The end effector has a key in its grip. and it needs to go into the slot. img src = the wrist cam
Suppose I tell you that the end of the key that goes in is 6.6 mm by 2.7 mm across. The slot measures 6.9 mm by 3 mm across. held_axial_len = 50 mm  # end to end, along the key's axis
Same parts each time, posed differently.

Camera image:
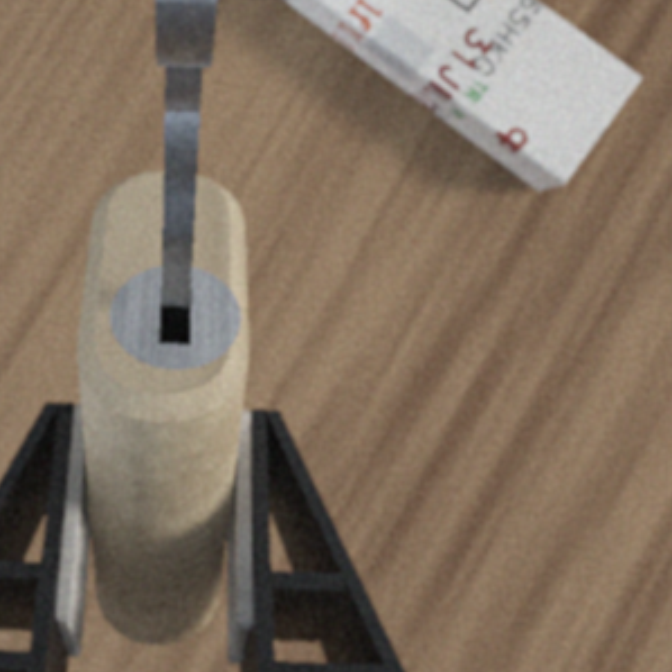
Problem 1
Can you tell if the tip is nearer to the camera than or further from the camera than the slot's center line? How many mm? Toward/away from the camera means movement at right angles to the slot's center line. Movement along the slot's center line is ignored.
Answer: 0.0 mm

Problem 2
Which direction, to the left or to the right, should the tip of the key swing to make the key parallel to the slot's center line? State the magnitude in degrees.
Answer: 0°

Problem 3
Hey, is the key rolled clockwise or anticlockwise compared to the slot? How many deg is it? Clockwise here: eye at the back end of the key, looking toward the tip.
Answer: 0°

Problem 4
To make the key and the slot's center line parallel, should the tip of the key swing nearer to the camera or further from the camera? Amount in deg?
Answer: 0°

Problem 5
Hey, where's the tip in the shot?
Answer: [176, 297]

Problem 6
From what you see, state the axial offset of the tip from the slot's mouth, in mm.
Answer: 2.6 mm

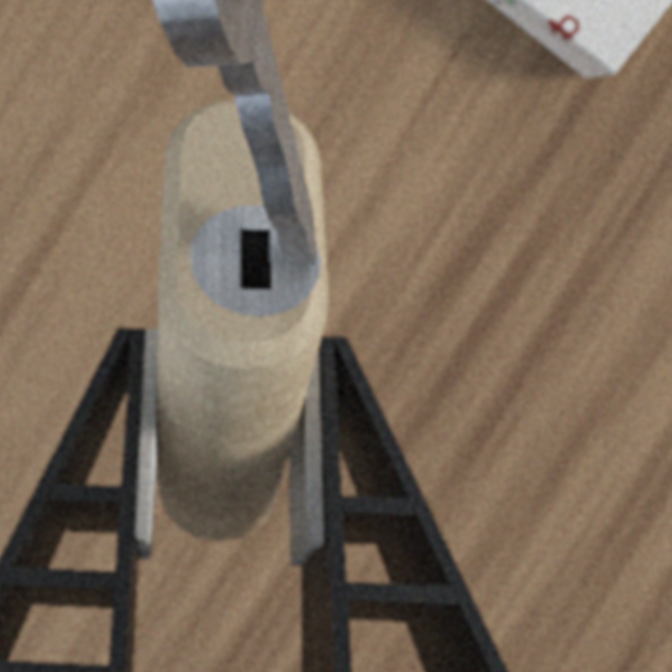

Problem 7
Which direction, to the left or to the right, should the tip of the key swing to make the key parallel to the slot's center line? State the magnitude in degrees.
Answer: Left, 16°

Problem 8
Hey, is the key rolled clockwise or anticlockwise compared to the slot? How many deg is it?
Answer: Clockwise, 5°

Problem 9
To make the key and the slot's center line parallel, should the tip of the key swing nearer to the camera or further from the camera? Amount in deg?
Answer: 0°

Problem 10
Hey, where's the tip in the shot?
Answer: [302, 257]

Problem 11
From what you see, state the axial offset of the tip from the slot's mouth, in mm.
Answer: 0.5 mm

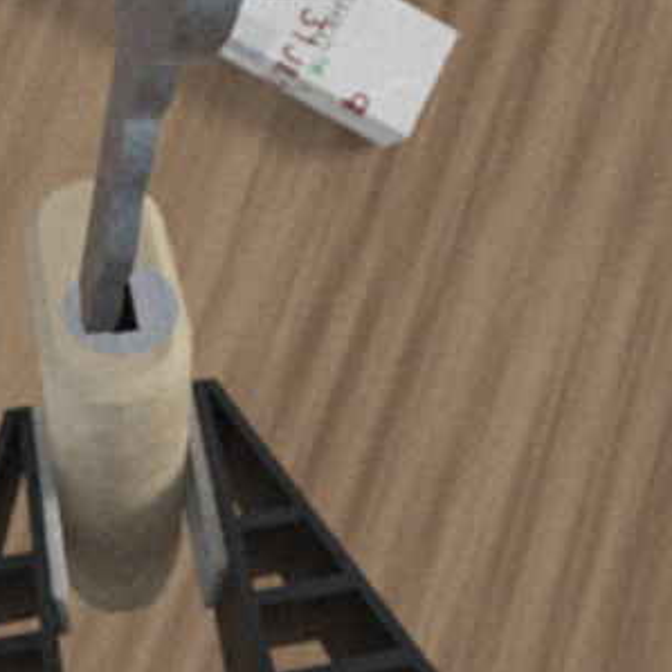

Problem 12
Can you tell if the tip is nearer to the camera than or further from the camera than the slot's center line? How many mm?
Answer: Nearer, 11.7 mm

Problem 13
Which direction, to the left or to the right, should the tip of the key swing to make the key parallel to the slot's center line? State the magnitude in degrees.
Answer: Right, 9°

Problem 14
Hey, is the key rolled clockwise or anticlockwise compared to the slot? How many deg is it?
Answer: Anticlockwise, 4°

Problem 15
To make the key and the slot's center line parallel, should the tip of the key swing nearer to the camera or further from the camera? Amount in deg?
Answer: Further, 5°

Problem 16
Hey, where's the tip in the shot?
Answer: [96, 325]

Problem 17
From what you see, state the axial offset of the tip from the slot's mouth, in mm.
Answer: 12.3 mm

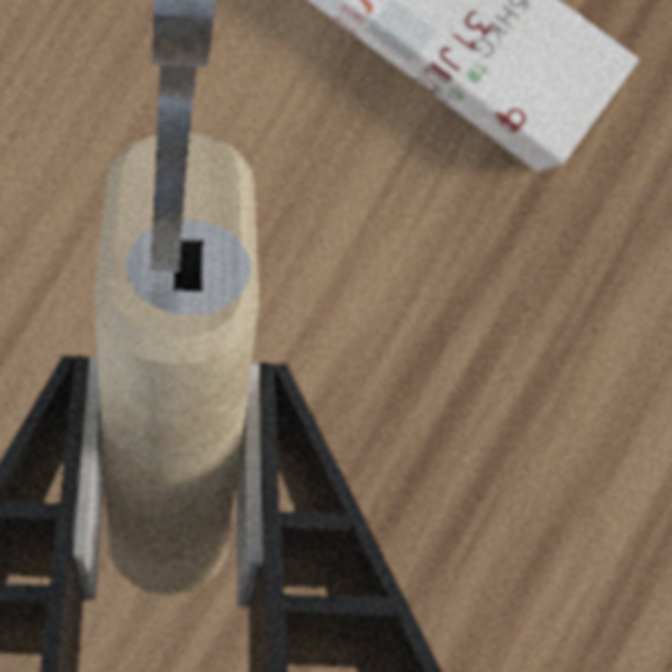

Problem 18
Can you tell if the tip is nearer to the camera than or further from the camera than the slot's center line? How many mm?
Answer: Nearer, 2.0 mm

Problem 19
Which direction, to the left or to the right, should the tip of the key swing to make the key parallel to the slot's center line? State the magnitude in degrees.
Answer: Right, 2°

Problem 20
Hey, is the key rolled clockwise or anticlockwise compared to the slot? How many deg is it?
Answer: 0°

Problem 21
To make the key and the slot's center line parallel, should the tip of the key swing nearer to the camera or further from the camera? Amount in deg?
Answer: Nearer, 6°

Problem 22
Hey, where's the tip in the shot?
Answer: [164, 262]

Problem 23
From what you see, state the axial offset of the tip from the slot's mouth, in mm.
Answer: 2.6 mm

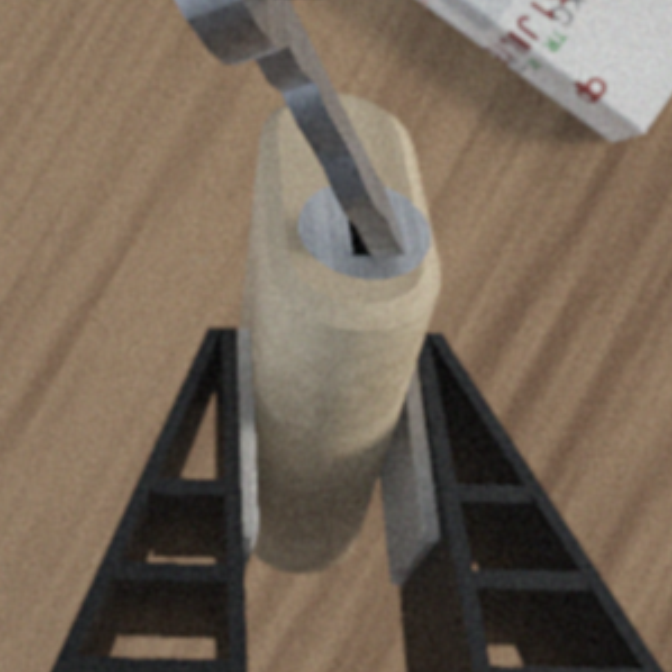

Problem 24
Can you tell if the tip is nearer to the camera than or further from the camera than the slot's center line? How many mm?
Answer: Nearer, 2.5 mm

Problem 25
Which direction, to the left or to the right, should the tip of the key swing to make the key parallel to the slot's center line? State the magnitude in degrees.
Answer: Left, 25°

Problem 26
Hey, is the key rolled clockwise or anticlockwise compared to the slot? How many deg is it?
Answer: Clockwise, 1°

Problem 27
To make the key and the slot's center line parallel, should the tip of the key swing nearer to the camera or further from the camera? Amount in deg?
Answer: Nearer, 12°

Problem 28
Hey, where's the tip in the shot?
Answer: [389, 249]

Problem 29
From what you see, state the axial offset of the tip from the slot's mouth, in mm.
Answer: 0.8 mm

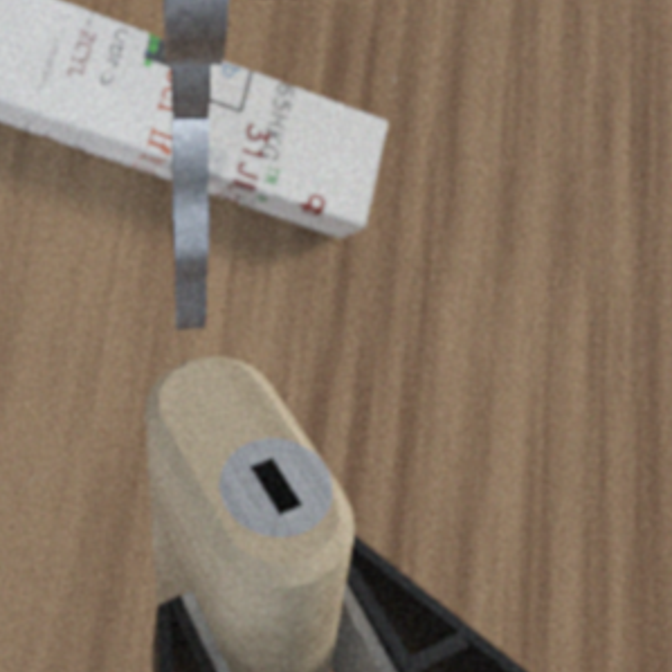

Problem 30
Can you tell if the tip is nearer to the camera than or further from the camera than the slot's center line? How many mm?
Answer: Nearer, 2.7 mm

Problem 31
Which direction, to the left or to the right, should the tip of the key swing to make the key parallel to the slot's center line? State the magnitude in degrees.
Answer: 0°

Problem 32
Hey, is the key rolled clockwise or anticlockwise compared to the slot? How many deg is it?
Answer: Clockwise, 23°

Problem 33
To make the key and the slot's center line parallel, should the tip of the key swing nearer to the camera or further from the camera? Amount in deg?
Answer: 0°

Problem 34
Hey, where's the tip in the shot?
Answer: [190, 321]

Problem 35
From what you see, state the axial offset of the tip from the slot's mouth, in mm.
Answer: 29.3 mm

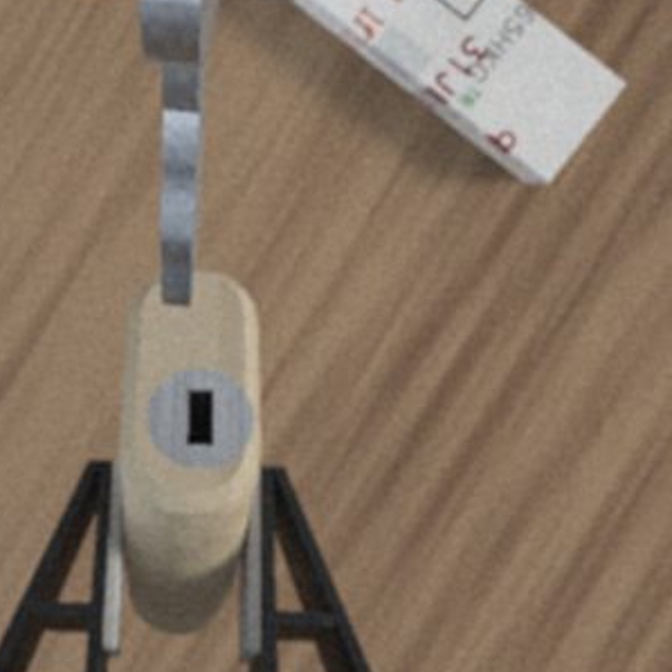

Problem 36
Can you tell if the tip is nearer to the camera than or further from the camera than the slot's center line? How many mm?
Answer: Nearer, 1.3 mm

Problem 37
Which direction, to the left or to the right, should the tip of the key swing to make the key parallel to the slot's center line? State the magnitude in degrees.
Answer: 0°

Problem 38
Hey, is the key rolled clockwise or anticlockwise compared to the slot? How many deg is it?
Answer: Clockwise, 6°

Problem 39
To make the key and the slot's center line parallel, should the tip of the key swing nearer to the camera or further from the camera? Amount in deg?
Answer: Further, 7°

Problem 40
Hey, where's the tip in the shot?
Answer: [177, 297]

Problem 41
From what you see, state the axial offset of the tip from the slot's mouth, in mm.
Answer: 27.8 mm

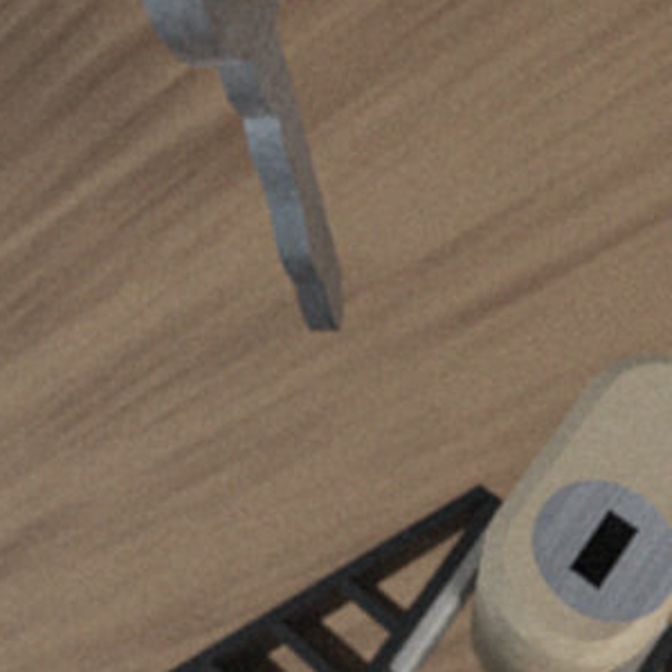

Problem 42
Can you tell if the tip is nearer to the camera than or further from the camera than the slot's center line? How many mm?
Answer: Further, 11.2 mm

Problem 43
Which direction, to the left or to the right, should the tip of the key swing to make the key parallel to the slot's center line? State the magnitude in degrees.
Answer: Left, 9°

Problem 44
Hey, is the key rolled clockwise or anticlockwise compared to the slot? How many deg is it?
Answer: Anticlockwise, 30°

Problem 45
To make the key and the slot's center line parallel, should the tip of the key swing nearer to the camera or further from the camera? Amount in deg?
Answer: Further, 19°

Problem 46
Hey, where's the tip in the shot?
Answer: [326, 323]

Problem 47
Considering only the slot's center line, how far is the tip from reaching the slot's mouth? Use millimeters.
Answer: Unclear from nearly end-on: about 16 to 28 mm. A side view would help.
